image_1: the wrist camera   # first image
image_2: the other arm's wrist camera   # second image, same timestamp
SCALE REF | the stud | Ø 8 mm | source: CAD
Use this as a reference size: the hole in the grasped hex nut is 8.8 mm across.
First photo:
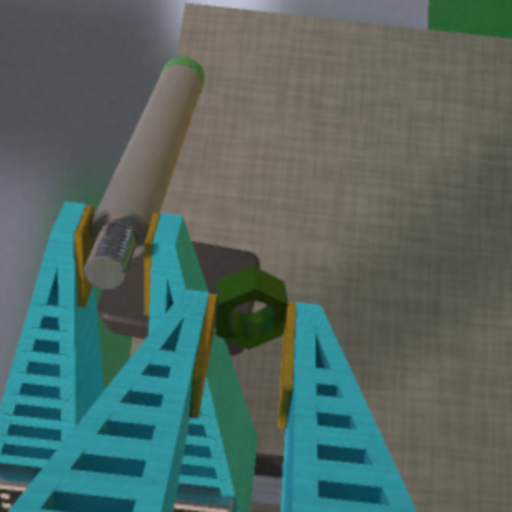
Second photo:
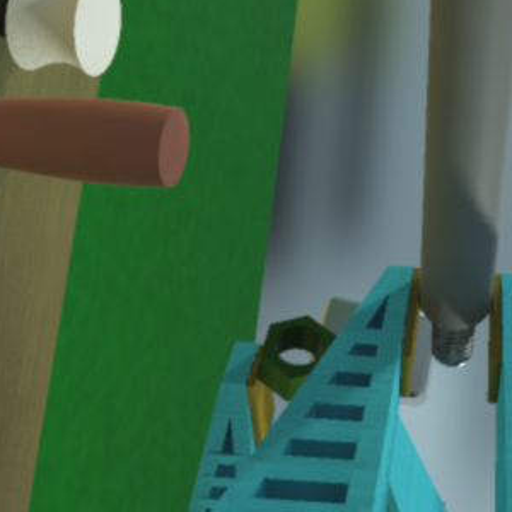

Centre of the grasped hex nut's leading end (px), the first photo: [249, 295]
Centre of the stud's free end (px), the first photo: [104, 273]
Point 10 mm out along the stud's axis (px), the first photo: [90, 308]
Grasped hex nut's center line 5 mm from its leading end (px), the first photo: [251, 313]
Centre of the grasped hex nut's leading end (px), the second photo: [299, 344]
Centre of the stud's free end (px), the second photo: [451, 350]
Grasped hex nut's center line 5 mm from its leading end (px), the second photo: [296, 362]
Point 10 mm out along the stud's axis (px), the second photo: [449, 384]
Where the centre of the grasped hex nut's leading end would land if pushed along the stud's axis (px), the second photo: [299, 339]
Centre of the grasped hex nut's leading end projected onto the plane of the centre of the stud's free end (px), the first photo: [249, 290]
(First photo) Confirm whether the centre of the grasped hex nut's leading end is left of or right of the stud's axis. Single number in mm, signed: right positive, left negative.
28
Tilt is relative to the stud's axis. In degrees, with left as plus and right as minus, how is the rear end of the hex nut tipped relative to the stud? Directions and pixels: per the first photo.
-9°
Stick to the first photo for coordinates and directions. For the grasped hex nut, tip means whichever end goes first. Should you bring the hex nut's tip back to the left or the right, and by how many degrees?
The right, 9°
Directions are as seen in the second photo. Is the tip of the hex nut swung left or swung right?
It's swung right.
